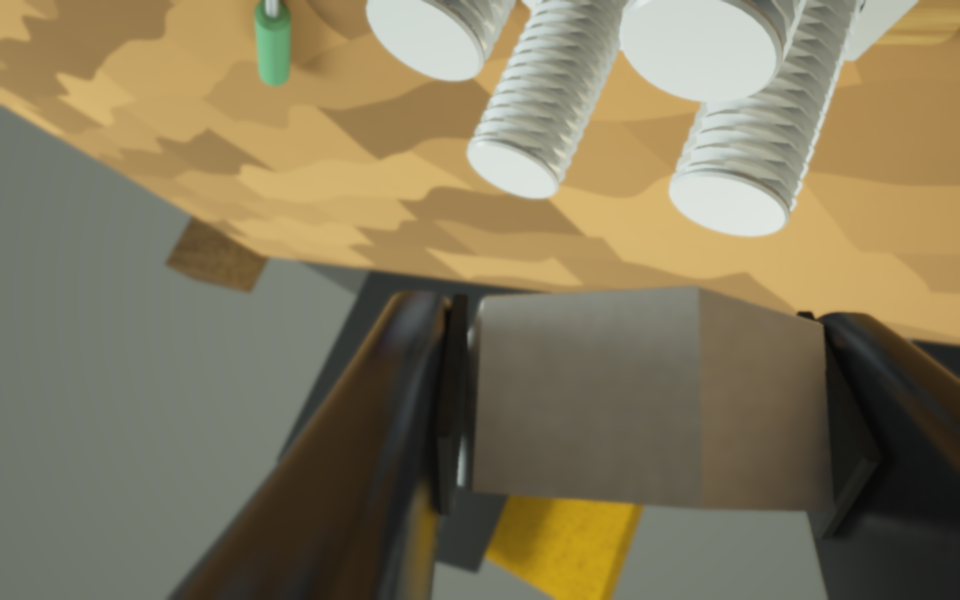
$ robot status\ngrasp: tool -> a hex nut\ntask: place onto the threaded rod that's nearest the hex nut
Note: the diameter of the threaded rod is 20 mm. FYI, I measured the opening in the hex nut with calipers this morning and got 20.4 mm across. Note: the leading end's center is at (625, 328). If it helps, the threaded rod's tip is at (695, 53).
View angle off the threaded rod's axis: 52 degrees
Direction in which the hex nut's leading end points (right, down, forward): [0.06, -0.97, 0.24]
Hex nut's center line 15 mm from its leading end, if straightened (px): (574, 463)
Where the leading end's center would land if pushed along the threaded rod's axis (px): (727, 61)
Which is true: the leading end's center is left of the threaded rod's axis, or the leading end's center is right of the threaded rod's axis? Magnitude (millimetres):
Right, 3.8 mm
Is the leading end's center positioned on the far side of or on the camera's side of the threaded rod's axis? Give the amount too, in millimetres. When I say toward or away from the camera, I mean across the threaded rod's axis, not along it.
Camera's side, 0.2 mm
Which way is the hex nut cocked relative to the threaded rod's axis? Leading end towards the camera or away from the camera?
Towards
